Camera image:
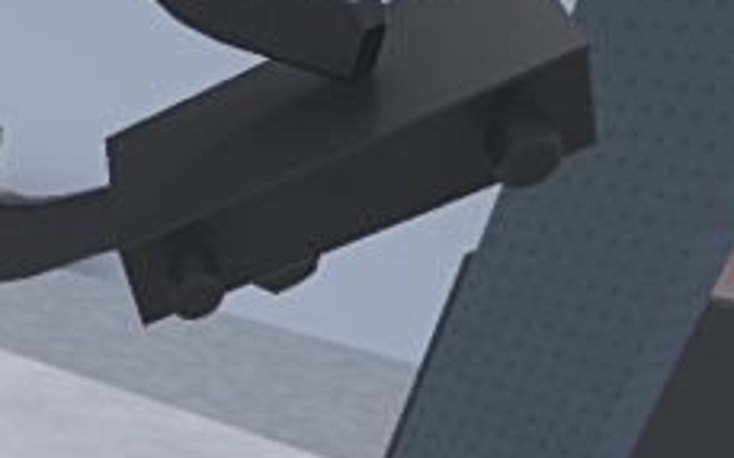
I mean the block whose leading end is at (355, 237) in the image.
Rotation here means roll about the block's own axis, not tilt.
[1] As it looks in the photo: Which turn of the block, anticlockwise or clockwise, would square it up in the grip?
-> clockwise

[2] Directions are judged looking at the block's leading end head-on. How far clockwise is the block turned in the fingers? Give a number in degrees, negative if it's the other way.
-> -24.9
